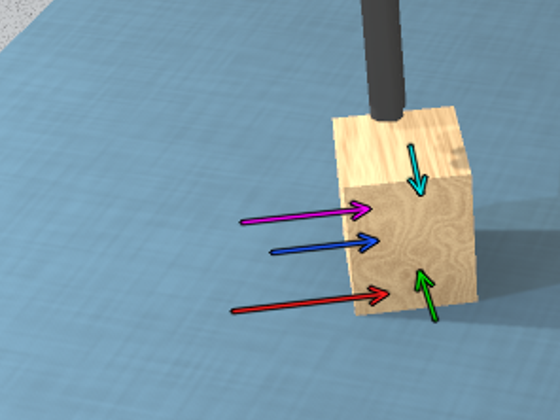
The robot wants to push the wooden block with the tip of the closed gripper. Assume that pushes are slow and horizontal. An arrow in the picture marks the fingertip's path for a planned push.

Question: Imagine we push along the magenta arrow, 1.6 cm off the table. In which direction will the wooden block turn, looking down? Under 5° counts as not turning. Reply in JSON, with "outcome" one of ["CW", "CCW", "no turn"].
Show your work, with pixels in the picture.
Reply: The push goes from (242, 222) to (368, 208).
In the picture, it goes mostly right.
The center of mass is at (405, 210). Projected to the push's height, it's at (407, 237).
The push's line passes above the center of mass.
Pushing right, above the center of mass, turns it clockwise.
Answer: {"outcome": "CW"}
